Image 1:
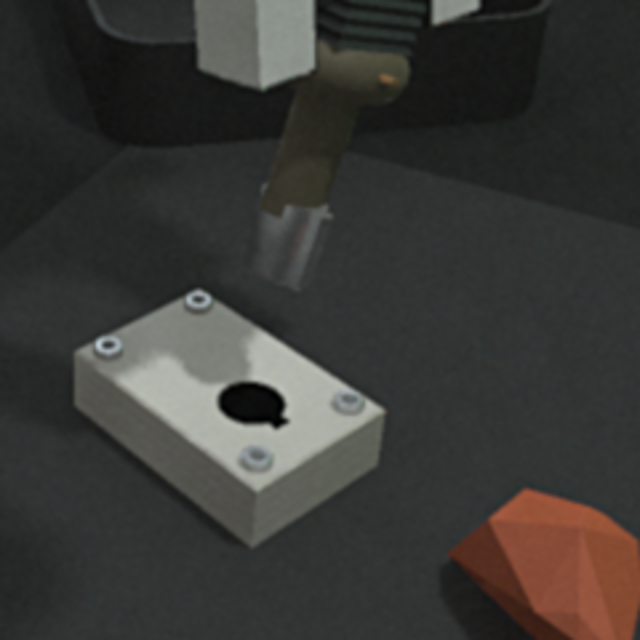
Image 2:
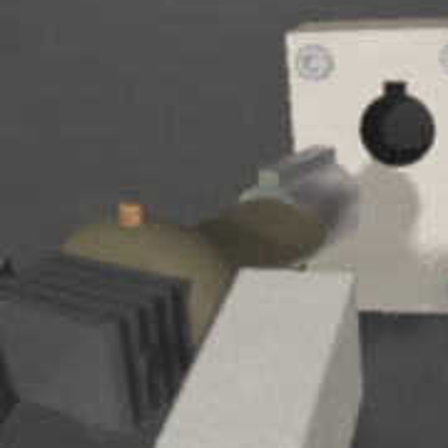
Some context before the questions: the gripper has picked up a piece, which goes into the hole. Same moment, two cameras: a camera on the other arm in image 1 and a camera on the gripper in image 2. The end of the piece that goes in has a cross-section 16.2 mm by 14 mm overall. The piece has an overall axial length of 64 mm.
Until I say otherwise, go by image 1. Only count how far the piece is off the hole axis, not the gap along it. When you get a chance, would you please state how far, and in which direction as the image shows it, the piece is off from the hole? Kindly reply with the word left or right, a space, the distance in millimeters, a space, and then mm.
right 1.9 mm
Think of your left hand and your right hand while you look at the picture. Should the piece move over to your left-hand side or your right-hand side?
It should move over to the left-hand side.
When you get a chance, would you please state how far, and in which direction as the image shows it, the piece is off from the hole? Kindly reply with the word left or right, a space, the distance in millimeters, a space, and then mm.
right 1.9 mm
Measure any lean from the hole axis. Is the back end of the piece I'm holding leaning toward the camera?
No.
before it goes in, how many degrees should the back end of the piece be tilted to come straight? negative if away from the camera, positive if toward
+14°
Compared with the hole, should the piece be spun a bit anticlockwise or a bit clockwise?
anticlockwise
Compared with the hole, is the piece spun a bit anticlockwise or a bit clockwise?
clockwise
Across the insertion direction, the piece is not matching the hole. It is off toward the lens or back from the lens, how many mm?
Back from the lens, 8.7 mm.
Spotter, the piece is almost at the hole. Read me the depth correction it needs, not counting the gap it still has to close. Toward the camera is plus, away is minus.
+8.7 mm
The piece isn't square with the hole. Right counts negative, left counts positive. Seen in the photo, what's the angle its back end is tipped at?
-13°
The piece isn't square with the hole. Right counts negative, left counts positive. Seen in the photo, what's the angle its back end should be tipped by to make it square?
13°
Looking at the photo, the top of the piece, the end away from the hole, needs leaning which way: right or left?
left
